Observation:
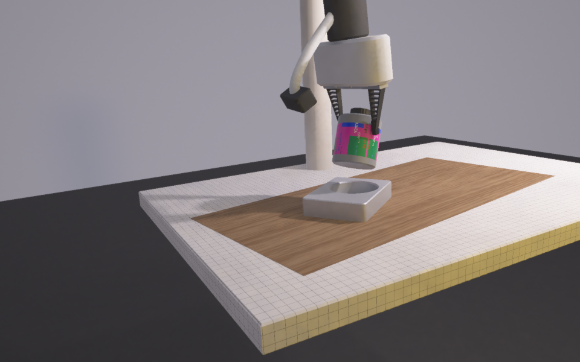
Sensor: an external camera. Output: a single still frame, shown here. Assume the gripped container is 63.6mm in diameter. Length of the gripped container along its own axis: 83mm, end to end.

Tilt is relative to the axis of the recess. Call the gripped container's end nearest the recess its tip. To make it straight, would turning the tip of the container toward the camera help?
No
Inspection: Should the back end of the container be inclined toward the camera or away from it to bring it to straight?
The back end should be inclined 20° toward the camera.
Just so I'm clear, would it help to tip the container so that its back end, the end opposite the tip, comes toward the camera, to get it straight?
Yes
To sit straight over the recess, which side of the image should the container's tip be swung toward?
Right
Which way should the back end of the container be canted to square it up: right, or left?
It should be canted left.
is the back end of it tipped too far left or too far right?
right
